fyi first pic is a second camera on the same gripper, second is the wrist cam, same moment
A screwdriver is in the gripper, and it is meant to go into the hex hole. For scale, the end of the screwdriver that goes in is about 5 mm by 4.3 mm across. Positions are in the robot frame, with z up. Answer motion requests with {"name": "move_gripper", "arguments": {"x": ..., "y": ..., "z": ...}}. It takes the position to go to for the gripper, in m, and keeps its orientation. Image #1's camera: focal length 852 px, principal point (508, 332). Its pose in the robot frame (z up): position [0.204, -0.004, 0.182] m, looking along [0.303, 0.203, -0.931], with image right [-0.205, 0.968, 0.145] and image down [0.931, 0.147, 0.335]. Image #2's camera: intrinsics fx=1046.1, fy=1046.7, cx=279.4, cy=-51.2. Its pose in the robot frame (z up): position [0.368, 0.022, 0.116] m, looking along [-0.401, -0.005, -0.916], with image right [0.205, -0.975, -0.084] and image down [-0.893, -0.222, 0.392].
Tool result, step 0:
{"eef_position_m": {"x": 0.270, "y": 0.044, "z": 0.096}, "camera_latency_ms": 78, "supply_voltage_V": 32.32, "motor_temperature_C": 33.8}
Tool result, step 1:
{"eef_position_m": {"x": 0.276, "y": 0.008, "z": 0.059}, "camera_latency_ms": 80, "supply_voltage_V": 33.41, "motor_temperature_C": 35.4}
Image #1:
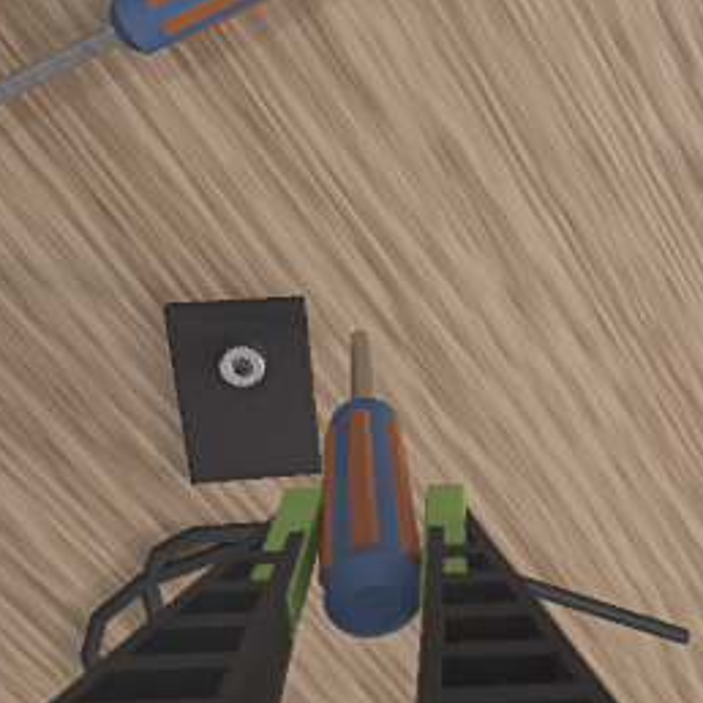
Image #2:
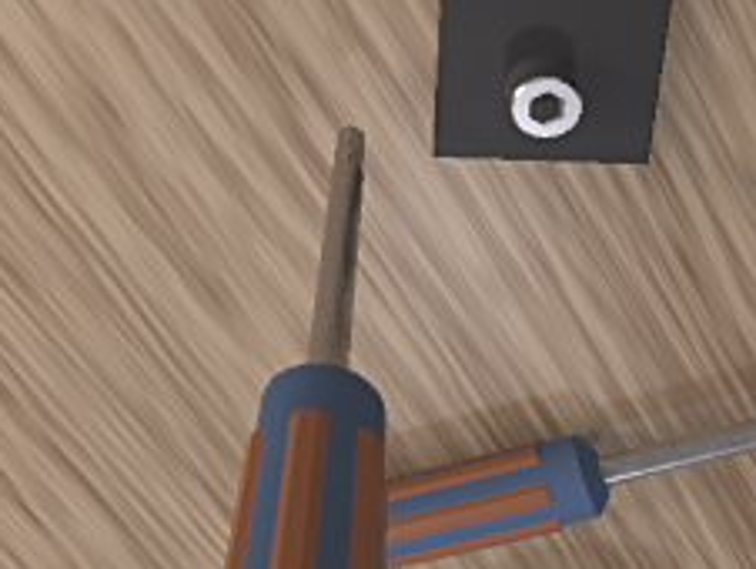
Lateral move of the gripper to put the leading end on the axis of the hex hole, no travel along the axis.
{"name": "move_gripper", "arguments": {"x": 0.289, "y": -0.020, "z": 0.059}}

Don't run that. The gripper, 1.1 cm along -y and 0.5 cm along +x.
{"name": "move_gripper", "arguments": {"x": 0.281, "y": -0.003, "z": 0.059}}
